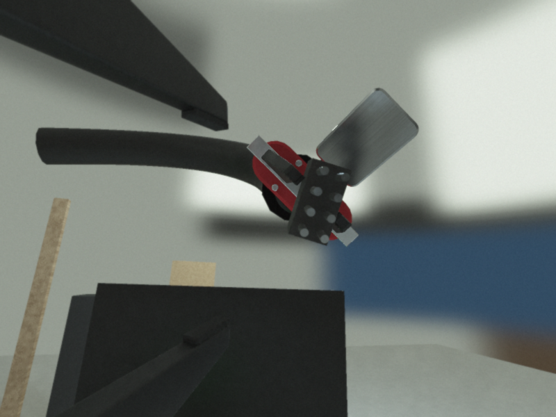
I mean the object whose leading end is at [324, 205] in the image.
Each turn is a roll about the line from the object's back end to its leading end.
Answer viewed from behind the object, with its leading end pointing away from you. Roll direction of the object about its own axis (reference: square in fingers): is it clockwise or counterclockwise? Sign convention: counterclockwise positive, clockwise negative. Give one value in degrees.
-27.2
